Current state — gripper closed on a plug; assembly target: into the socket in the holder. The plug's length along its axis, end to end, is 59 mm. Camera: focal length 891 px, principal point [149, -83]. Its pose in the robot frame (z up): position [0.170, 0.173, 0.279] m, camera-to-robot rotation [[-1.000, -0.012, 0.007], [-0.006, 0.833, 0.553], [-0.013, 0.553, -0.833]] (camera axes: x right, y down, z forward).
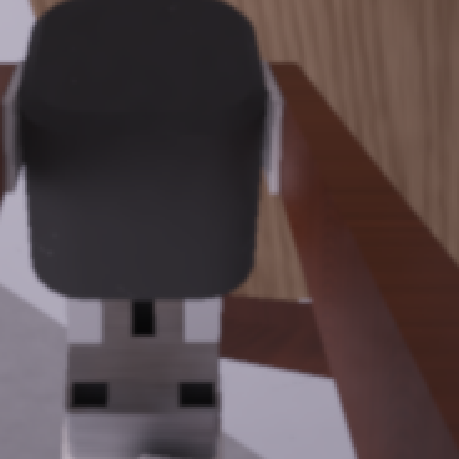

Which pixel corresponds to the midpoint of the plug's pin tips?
[143, 294]
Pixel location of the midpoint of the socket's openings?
[143, 349]
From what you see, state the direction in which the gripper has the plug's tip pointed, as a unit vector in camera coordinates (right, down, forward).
[0.00, 0.90, 0.44]
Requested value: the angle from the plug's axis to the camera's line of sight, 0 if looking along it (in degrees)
41.0
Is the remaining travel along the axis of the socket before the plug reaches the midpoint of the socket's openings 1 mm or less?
no
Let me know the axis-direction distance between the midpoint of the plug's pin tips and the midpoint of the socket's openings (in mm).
21
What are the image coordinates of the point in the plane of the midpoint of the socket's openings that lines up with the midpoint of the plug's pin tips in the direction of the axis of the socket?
[143, 351]
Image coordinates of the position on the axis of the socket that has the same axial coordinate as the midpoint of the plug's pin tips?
[143, 292]
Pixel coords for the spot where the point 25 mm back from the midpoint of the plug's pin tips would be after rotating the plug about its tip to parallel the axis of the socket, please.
[143, 215]
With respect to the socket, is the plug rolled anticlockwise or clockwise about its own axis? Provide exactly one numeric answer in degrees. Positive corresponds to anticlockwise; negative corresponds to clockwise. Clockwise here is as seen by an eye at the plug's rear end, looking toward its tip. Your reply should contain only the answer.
0.0
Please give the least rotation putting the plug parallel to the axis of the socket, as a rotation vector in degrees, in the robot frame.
[-9, 0, 0]
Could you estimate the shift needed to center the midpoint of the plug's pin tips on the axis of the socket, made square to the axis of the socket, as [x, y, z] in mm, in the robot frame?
[0.0, 0.0, -0.4]
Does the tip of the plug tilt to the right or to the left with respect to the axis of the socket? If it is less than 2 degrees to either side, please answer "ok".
ok
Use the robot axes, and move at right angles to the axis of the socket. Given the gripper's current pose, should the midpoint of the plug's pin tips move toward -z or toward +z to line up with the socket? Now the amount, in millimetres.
0 mm
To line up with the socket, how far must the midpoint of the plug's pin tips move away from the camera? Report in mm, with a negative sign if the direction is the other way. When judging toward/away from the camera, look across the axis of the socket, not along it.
0
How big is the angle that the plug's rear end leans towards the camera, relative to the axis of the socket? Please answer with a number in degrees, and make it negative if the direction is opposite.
-9.1
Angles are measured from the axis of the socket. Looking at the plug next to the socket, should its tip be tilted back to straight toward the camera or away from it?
Its tip should be tilted back away from the camera.
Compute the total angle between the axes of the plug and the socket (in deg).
9.1
